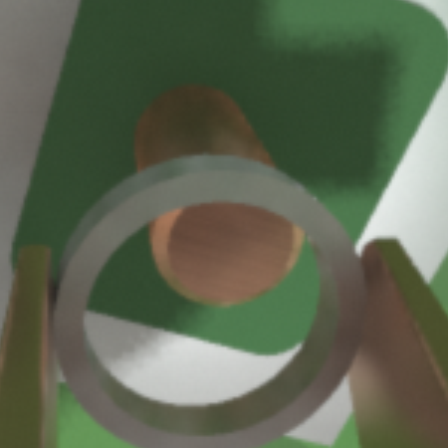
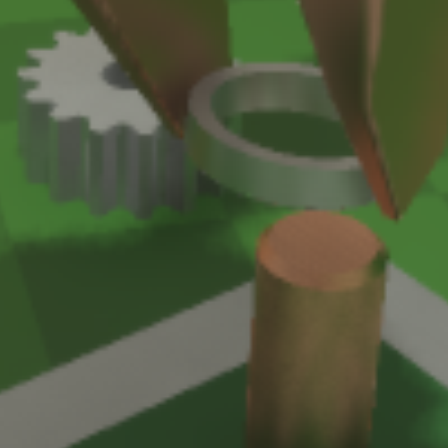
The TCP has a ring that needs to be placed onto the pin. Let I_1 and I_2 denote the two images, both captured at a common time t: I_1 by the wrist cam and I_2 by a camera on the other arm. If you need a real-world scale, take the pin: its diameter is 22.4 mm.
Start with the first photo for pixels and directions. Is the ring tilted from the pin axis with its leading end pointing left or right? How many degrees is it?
4° left
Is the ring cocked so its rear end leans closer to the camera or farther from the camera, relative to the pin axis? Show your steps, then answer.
Leading end at x=201, y=302
10 mm back along its center line: x=216, y=336
If it were straight, that would be at x=213, y=343
The difference has a component of 5.9 px closer to the camera
At about 7.2 px/mm, that's 5.9 / 7.2 = 0.8 mm
Its rear end leans asin(0.8 / 10) = 5° that way, so its leading end points farther from the camera
So: Closer
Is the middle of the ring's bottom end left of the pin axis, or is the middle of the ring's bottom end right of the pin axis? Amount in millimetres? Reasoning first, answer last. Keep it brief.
Leading end at x=201, y=302, pin at x=230, y=245
Gap along the axis ≈ 15.7 mm
Pushed straight on, it lands at x=187, y=249
Its miss has a component of 42.6 px left
Scale that way ≈ 6.98 px/mm
Offset = 42.6 / 6.98 = 6.1 mm
So: 6.1 mm left
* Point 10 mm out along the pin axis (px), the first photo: x=243, y=277
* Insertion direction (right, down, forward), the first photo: [-0.07, -0.54, 0.84]
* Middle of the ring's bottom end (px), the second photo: x=295, y=152
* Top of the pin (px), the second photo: x=323, y=241
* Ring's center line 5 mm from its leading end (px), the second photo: x=299, y=126
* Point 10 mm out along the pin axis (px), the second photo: x=327, y=192
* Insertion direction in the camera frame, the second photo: [0.01, 0.88, 0.47]
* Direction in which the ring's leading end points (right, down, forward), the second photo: [-0.08, 0.91, 0.42]
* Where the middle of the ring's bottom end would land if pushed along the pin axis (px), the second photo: x=289, y=229
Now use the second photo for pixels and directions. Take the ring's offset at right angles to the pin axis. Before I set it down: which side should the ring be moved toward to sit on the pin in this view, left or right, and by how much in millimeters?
Right, 5.8 millimeters
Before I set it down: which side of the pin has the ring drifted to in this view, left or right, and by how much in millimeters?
Left, 5.8 millimeters
